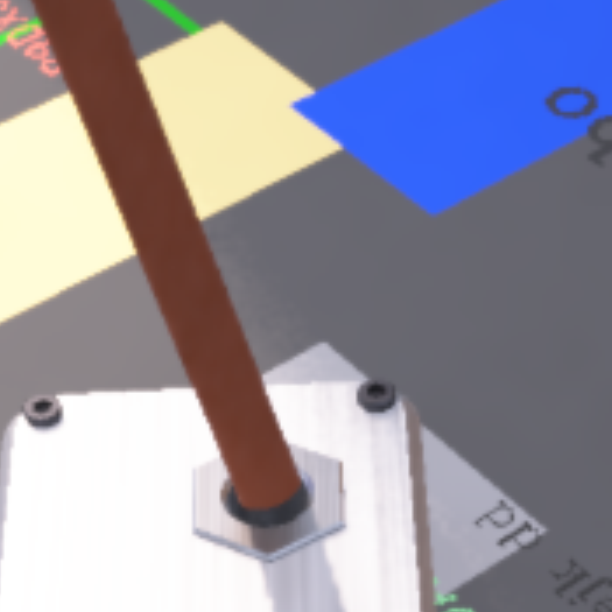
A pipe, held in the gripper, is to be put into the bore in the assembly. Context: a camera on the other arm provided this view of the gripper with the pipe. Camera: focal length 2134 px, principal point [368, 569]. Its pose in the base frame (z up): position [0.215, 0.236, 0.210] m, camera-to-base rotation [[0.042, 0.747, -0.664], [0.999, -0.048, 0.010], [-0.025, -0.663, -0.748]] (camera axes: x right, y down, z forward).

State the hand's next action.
Tilt the pipe's top 14 deg right and 12 deg toward the camera, pivoting on its leading end. Shift the pipe 1.6 mm away from the camera. Then guide it straight in.
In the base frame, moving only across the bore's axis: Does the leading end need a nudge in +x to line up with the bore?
No
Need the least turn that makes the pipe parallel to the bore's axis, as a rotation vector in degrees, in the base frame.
[-15, 11, 0]
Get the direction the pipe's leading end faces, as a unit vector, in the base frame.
[0.19, 0.26, -0.95]
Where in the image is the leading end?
[269, 488]
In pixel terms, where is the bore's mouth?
[267, 493]
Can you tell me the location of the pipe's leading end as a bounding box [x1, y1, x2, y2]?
[238, 468, 300, 509]
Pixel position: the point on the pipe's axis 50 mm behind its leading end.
[123, 127]
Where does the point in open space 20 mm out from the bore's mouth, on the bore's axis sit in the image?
[257, 374]
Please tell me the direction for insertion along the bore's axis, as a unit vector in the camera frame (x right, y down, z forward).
[0.02, 0.66, 0.75]
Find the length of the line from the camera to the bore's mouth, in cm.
26.3 cm
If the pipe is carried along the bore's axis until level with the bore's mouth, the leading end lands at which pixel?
[271, 502]
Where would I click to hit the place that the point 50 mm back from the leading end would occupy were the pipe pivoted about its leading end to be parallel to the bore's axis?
[241, 156]
